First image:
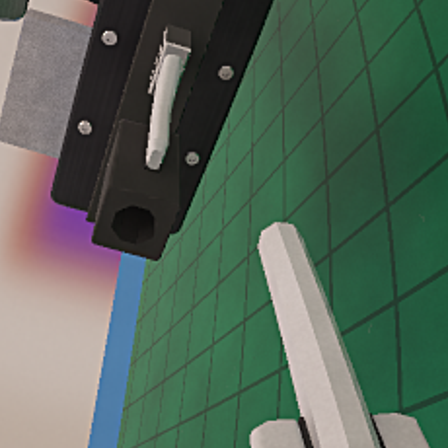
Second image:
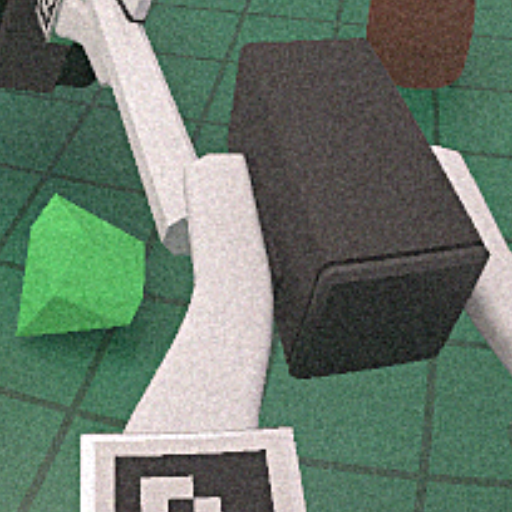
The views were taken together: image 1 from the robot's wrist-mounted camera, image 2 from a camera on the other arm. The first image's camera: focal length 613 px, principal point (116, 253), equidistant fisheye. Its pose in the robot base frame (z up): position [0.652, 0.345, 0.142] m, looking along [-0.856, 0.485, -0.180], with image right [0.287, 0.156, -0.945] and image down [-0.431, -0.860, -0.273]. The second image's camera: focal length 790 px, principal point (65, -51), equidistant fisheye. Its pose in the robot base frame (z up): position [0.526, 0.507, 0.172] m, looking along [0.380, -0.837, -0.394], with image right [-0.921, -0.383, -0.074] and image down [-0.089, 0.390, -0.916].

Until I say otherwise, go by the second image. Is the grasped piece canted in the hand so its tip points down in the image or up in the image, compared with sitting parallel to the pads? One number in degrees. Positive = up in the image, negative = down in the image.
-1
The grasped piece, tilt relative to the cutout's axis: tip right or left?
Right
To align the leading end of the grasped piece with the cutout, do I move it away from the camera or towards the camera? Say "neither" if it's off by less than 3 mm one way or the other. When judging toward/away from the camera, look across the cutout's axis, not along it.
Towards
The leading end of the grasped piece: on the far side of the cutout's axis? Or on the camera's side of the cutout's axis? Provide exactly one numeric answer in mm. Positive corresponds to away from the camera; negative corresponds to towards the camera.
+27
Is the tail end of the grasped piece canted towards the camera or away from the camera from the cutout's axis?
Towards
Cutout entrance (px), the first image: (134, 225)
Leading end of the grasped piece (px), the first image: (279, 241)
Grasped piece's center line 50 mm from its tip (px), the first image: (329, 394)
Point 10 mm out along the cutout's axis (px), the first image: (131, 250)
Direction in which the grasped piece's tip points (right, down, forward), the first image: [0.06, -0.50, 0.86]
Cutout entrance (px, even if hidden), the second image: (296, 93)
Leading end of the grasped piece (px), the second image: (193, 234)
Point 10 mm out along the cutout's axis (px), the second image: (277, 51)
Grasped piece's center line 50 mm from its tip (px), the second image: (129, 57)
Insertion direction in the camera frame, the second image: [0.02, 0.45, -0.89]
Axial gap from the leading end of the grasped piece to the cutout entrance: 5 mm
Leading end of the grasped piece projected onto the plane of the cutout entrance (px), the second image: (198, 259)
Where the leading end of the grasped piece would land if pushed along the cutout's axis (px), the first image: (277, 228)
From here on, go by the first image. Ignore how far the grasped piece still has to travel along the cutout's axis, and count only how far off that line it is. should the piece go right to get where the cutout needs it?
no
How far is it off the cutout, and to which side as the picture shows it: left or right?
33 mm to the right
